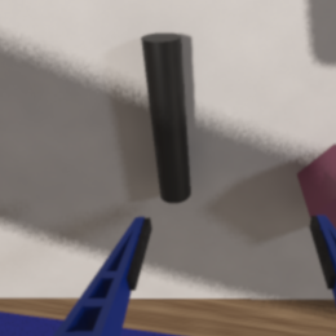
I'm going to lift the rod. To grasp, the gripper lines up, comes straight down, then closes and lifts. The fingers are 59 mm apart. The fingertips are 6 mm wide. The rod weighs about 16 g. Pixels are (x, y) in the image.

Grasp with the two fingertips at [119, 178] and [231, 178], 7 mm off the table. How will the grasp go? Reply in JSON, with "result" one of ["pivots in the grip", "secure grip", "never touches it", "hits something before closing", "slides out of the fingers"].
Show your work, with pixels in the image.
Way in: clear.
The fingers overlap it by 10 mm from their tips.
Width at the pads: 15 mm
Once gripped, the pads press on it head-on.
Weight: about 16 g
Center of mass: [169, 125], 32 mm horizontally from the middle of where it's gripped
The pads can hold that.
Answer: {"result": "secure grip"}
